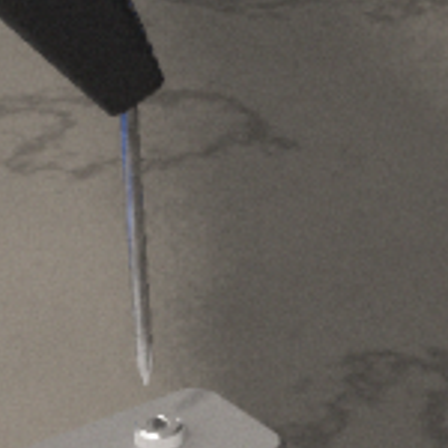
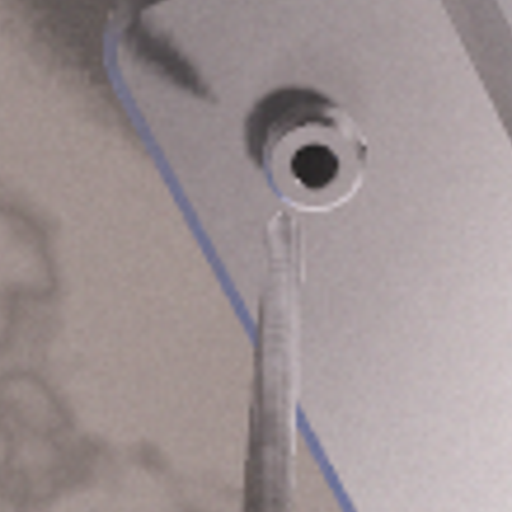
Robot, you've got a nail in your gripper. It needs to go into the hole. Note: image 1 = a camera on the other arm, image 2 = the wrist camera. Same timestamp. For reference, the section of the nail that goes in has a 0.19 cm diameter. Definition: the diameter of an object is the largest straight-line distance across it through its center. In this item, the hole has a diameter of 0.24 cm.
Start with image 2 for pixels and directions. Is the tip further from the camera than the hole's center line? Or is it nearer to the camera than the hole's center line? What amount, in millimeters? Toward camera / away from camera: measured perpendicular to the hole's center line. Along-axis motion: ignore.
1.0 mm further
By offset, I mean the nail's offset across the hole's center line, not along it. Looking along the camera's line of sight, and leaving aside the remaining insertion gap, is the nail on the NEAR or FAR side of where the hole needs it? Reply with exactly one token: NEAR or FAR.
FAR
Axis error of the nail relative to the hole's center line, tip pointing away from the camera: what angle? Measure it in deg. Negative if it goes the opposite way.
-1
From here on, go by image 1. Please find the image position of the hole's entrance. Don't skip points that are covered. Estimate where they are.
(158, 423)
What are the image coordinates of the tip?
(145, 385)
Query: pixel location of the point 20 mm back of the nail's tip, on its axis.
(134, 213)
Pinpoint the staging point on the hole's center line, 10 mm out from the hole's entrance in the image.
(155, 342)
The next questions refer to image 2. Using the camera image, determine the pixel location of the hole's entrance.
(314, 166)
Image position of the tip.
(285, 212)
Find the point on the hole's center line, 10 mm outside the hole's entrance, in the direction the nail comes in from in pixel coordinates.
(316, 239)
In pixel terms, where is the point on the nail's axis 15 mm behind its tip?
(277, 343)
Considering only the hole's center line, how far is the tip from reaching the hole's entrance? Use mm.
4.0 mm
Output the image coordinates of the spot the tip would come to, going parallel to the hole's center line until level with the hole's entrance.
(285, 183)
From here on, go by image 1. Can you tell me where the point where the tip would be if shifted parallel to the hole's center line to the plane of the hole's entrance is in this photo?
(147, 416)
